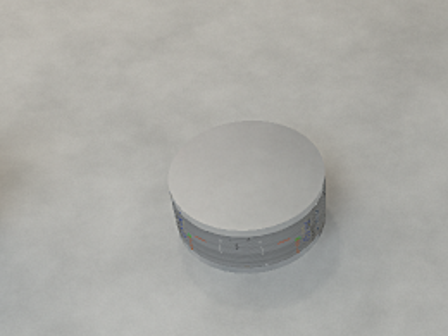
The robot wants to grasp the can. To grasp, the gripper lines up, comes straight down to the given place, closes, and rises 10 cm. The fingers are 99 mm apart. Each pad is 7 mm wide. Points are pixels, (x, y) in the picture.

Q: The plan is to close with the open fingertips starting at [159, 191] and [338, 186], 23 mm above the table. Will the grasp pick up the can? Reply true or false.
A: true
